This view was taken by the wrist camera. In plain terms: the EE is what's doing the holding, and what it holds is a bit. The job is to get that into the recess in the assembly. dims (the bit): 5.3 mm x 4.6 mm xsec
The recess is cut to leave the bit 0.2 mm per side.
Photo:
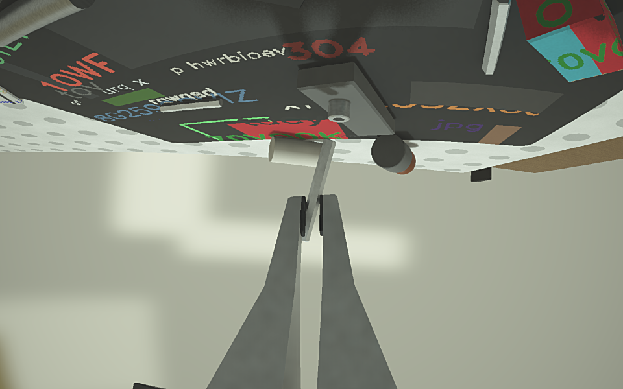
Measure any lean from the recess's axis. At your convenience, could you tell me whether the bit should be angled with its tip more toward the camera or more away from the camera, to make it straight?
Away
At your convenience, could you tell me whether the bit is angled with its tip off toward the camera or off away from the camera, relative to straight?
Toward
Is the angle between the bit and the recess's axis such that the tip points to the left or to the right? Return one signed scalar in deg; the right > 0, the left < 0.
12.1
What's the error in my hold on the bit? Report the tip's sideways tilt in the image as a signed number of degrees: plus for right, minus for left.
12.1°
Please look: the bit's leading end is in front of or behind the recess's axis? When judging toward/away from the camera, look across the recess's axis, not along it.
In front
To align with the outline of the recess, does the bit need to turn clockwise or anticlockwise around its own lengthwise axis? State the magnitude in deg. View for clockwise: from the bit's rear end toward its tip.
Can't tell exactly from this view: somewhere between 6.0° anticlockwise and 42.0° anticlockwise. I'd look again from closer, or from another side.
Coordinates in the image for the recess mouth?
(338, 119)
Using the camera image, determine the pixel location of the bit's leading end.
(330, 140)
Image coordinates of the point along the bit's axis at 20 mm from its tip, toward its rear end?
(317, 187)
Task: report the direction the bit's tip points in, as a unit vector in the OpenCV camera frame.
[0.26, -0.96, -0.03]
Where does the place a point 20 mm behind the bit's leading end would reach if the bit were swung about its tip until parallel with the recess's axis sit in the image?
(327, 189)
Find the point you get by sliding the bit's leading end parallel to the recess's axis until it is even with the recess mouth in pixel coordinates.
(331, 114)
